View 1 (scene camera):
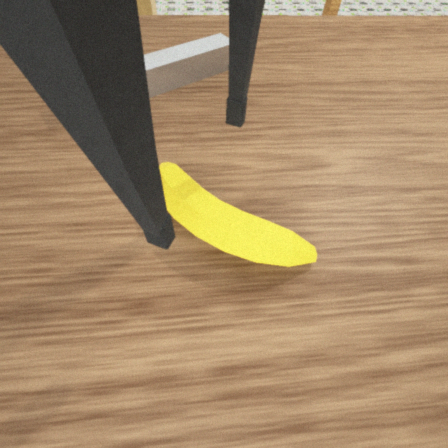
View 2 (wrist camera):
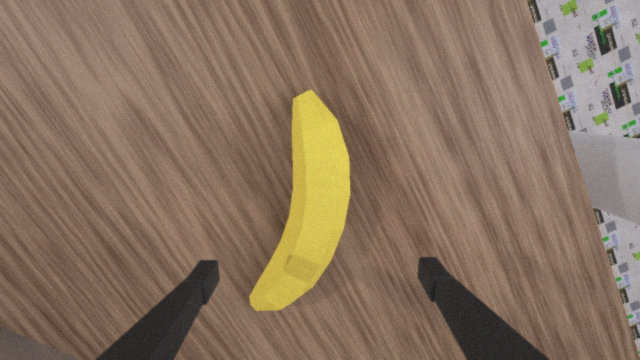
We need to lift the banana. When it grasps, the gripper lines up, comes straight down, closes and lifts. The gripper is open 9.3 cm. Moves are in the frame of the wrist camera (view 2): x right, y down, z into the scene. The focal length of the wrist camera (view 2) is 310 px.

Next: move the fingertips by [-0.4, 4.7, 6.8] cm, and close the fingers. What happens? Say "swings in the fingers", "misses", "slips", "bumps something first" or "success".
slips

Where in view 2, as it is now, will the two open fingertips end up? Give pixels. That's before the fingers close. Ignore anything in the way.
[245, 310] and [381, 308]

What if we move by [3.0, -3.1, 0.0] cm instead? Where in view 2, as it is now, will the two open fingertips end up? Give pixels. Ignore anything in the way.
[282, 204] and [480, 202]

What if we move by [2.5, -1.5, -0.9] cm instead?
[270, 241] and [482, 239]

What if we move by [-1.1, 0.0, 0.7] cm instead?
[201, 266] and [391, 263]

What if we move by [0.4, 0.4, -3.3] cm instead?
[201, 307] and [458, 304]
